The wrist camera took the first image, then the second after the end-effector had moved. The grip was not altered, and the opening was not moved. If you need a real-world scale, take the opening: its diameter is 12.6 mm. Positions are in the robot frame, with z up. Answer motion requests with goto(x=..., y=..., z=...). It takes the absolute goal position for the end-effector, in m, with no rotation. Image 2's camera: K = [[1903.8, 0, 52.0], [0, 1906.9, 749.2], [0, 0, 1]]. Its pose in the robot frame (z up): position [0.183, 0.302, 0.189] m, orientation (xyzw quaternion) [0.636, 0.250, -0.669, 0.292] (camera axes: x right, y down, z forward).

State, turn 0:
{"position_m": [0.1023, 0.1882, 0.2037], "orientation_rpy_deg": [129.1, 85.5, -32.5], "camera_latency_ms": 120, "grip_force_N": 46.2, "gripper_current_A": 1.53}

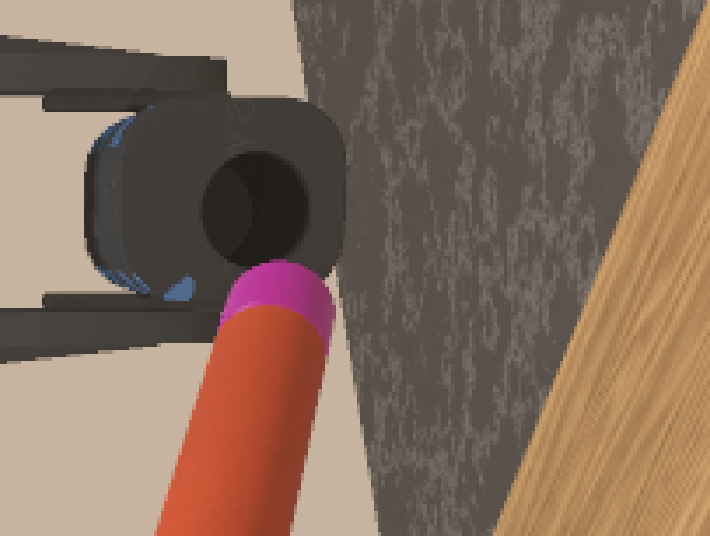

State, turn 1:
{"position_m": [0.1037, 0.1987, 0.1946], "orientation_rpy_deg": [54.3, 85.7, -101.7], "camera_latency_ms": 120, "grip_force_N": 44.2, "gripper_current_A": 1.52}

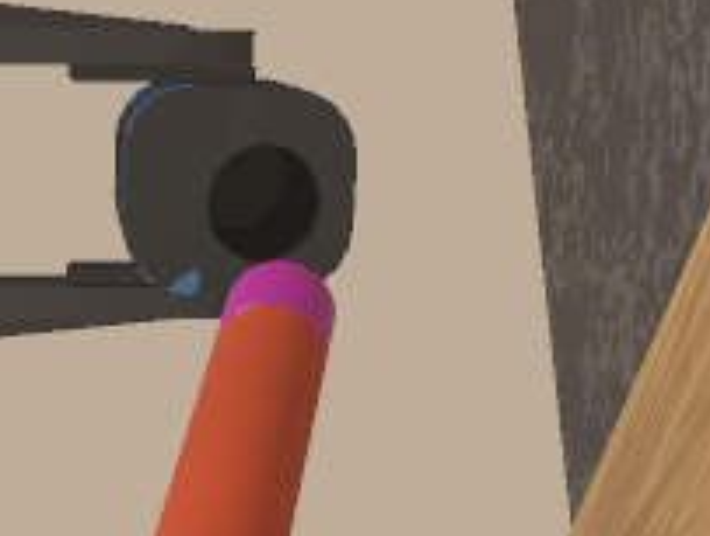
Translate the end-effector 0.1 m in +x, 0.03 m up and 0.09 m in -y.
goto(x=0.2037, y=0.1087, z=0.2246)
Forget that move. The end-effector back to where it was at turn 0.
goto(x=0.1023, y=0.1882, z=0.2037)
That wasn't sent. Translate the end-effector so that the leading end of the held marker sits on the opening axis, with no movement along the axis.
goto(x=0.0995, y=0.2083, z=0.1956)
